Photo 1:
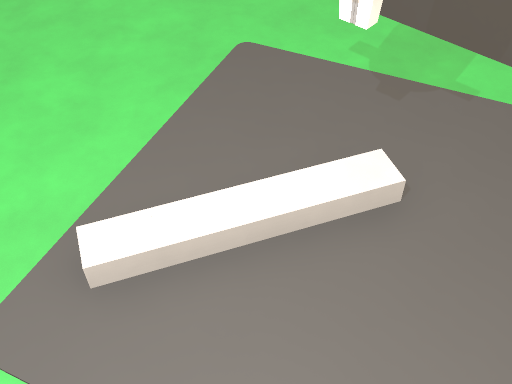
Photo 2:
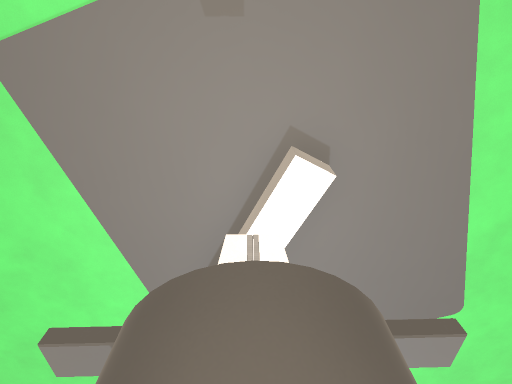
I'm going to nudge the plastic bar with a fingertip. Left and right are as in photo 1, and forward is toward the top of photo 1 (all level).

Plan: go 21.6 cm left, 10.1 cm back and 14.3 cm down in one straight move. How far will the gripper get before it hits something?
About 20.8 cm
